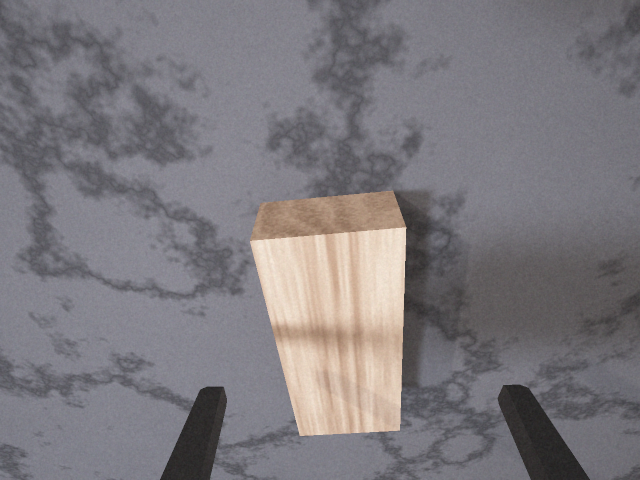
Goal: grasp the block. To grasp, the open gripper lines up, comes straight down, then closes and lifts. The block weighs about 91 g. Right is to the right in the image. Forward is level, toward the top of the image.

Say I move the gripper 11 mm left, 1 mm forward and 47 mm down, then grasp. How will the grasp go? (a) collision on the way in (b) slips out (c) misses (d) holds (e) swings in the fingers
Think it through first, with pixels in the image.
Open fingertips: (223, 292) and (432, 291)
Their height above the table: 6 mm
Way in: clear.
The fingers overlap it by 20 mm from their tips.
Width at the pads: 50 mm
Once gripped, the pads press on it about 5° from head-on.
Weight: about 91 g
Center of mass: (339, 331), 17 mm horizontally from the middle of where it's gripped
The pads can hold that.
Answer: d
